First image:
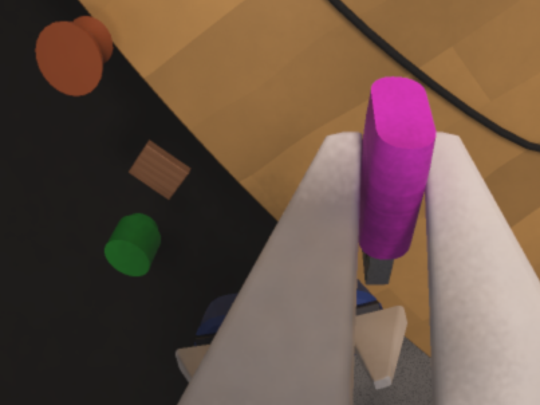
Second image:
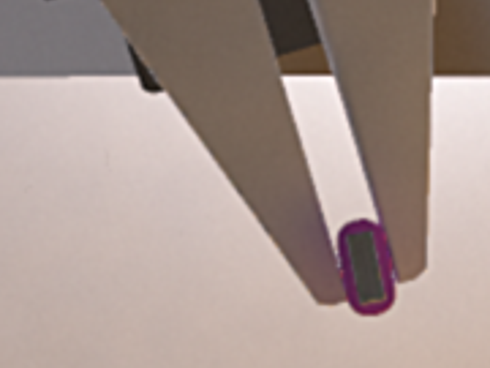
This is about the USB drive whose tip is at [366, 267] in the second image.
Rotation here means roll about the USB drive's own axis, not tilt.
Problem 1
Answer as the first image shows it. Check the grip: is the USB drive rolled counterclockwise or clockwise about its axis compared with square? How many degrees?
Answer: Counterclockwise, 6 deg

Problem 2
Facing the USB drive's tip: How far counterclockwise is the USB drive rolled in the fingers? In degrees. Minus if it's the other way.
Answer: -6

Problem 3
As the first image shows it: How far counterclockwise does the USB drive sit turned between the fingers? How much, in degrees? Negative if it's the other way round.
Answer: 6
